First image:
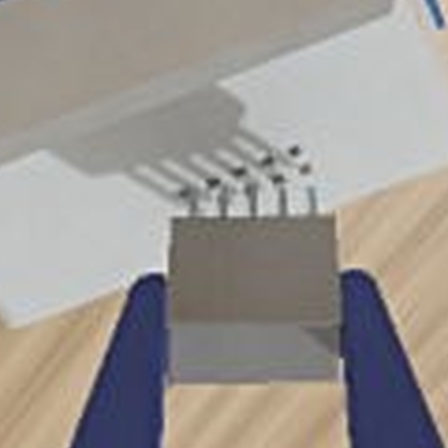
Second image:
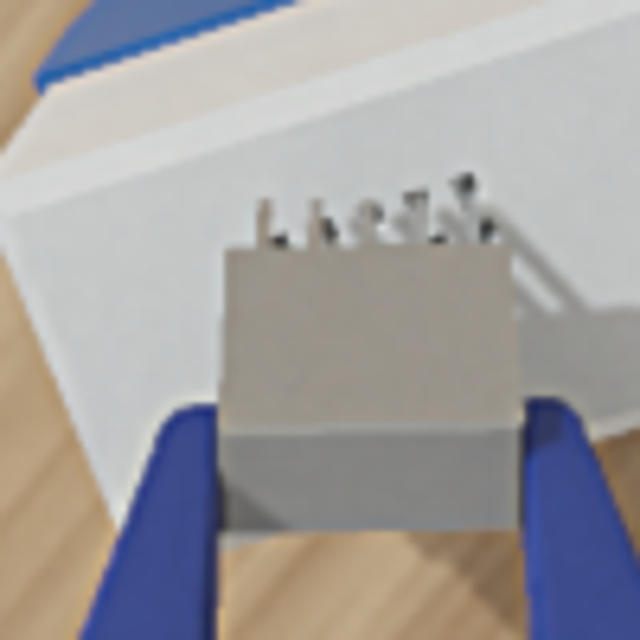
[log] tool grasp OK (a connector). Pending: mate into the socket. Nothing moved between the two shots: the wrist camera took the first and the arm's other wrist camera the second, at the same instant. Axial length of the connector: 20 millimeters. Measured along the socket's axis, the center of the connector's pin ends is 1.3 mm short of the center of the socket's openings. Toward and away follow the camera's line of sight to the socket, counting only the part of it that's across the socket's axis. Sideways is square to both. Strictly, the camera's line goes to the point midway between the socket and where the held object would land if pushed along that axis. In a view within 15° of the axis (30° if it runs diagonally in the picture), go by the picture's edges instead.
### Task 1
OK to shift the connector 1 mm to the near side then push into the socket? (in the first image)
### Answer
No. Swing the connector's rear end 6.4° right and 14.3° to the far side, pivoting on its tip. Twist it 21.2° counterclockwise, as seen from its rear end. Then make that move, and guide it straight in.
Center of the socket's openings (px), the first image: (244, 182)
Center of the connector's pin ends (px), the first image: (252, 203)
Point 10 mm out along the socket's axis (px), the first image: (263, 270)
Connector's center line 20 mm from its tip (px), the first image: (254, 351)
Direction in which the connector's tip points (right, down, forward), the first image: [-0.03, -0.43, 0.90]
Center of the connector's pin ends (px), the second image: (368, 225)
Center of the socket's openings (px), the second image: (381, 241)
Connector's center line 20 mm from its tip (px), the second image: (371, 475)
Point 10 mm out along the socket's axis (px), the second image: (352, 316)
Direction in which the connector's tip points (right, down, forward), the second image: [-0.03, -0.43, 0.90]
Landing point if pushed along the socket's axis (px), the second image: (371, 215)
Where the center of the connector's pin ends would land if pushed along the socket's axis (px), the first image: (250, 191)

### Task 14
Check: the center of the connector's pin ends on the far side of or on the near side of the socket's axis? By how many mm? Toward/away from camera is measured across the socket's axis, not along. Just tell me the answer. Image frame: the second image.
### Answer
Near side, 1 mm

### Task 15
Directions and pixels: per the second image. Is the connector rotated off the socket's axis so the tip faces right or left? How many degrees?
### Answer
Left, 12.3°

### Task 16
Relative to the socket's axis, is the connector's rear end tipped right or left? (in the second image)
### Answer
Right
